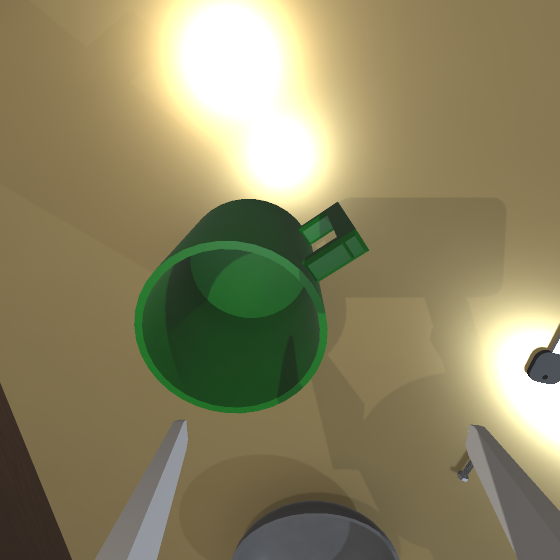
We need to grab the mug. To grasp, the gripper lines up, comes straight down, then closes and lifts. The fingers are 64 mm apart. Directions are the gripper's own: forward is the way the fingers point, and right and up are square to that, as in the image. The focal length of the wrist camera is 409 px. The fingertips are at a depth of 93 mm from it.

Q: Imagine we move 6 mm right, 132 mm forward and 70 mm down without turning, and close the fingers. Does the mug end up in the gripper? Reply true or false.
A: false

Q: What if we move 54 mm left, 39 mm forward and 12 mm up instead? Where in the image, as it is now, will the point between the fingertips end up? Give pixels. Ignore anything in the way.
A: (141, 309)

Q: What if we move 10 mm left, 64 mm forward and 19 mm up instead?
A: (284, 262)
